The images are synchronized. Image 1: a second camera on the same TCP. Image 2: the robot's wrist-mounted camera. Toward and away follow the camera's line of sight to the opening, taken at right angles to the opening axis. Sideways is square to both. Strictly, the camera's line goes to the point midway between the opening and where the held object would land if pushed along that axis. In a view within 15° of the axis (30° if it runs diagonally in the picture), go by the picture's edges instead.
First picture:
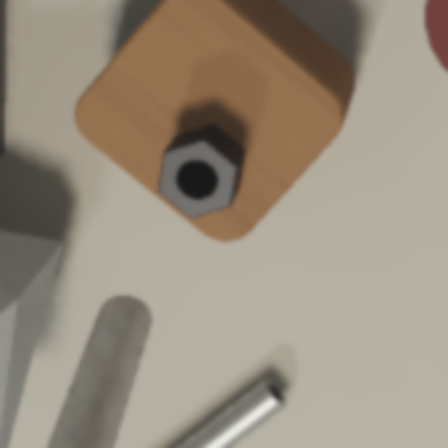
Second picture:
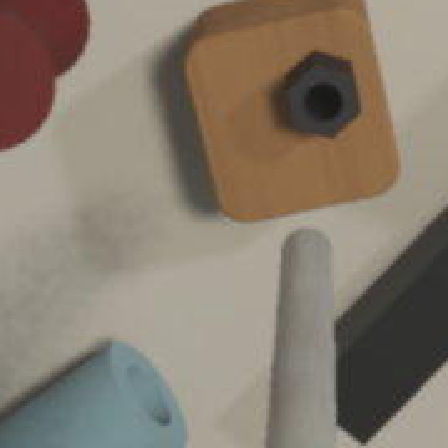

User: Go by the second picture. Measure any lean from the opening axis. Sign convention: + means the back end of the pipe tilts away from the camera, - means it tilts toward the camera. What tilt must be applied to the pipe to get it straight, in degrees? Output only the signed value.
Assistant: +5

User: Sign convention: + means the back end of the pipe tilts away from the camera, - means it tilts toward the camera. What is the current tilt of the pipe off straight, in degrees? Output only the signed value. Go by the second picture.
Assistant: -5

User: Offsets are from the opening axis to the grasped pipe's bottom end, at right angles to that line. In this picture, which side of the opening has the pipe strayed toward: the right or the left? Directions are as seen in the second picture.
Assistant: It has strayed toward the left.

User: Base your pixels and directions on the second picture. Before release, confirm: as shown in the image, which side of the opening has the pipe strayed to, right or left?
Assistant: Left

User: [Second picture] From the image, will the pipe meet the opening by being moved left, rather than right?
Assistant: No
